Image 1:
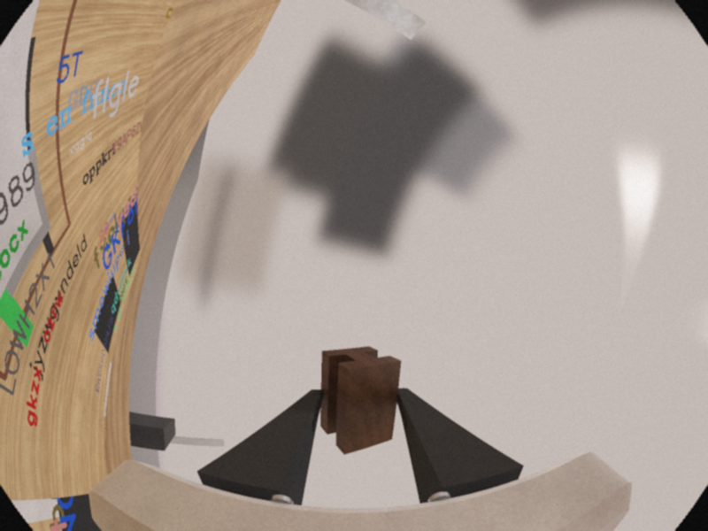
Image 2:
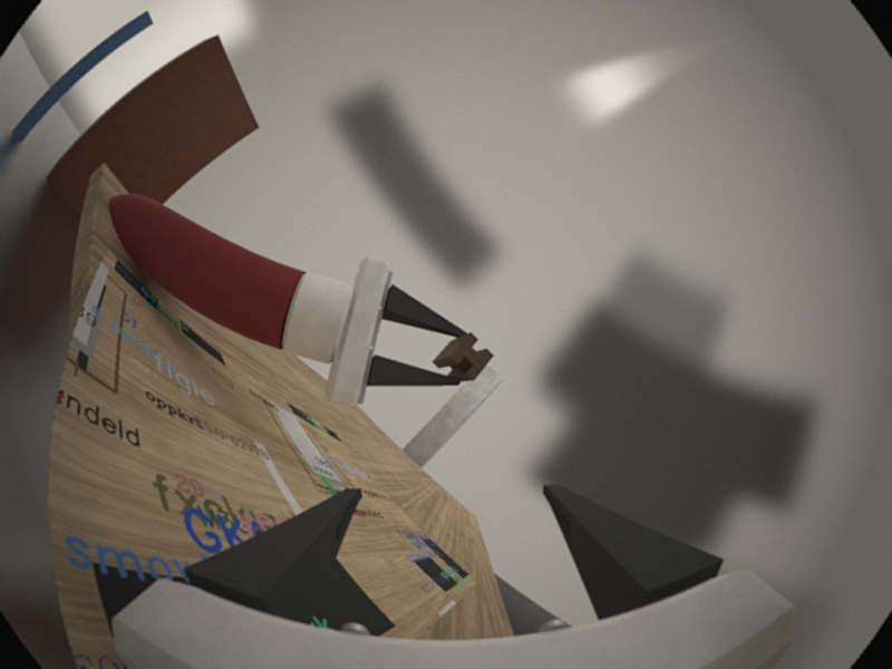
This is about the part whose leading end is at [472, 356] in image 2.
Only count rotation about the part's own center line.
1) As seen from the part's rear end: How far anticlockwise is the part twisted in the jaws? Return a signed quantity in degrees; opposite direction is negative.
+30
